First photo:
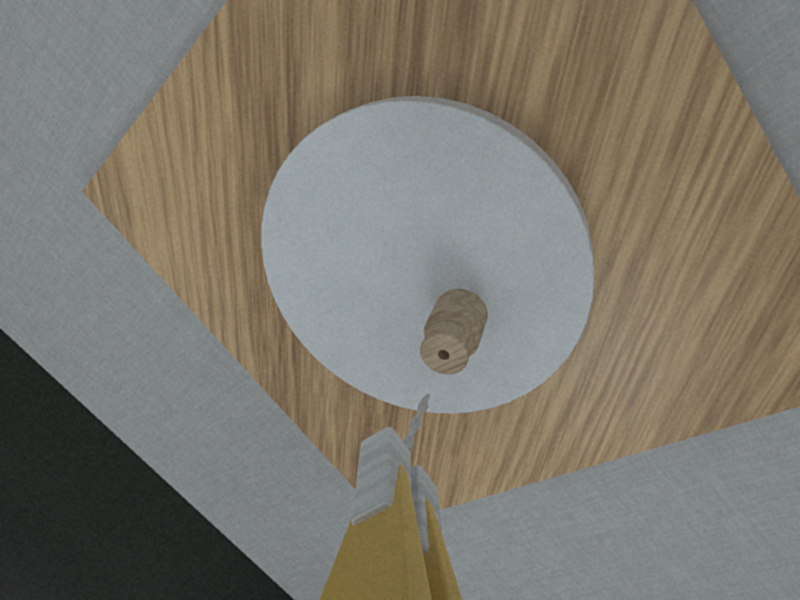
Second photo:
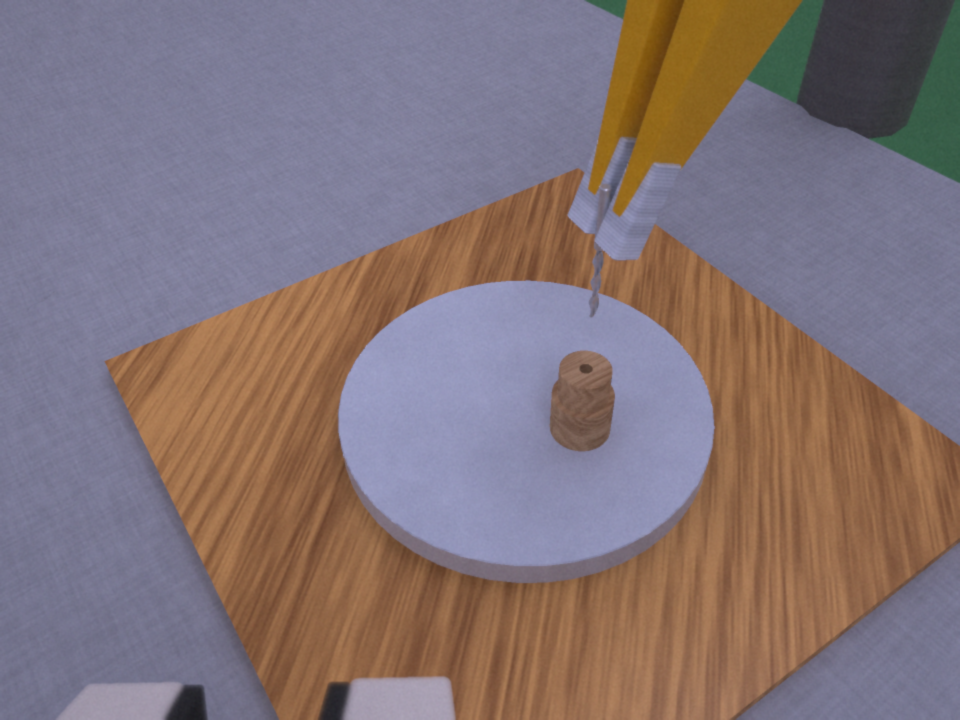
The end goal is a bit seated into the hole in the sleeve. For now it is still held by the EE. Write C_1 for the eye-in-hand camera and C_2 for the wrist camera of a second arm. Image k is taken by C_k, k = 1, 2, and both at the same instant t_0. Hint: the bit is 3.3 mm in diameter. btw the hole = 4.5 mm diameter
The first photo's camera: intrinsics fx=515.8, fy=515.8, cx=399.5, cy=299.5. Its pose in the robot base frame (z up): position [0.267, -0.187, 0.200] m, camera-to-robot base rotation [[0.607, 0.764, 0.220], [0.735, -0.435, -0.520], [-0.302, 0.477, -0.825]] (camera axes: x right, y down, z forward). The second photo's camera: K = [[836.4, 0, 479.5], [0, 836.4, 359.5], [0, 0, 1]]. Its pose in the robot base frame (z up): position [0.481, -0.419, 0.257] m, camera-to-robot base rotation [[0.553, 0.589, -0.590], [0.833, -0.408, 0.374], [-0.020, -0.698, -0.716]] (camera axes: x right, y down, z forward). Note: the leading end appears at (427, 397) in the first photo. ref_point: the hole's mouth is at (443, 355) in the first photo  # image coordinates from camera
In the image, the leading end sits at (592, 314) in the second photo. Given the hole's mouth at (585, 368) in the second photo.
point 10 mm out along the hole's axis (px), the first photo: (436, 371)
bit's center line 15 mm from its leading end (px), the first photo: (414, 428)
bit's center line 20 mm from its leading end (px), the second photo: (597, 266)
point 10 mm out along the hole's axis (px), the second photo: (588, 347)
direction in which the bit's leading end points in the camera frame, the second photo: [0.02, 0.70, 0.72]
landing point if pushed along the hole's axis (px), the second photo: (587, 367)
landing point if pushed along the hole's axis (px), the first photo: (444, 354)
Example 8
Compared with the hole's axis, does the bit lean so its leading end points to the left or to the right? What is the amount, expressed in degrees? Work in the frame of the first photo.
0°
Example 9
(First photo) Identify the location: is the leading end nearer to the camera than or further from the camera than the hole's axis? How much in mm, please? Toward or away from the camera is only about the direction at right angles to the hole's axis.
0.5 mm nearer
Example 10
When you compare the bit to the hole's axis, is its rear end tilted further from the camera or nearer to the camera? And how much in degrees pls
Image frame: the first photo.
0°
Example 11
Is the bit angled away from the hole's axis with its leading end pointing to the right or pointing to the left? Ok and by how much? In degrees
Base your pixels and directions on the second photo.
0°
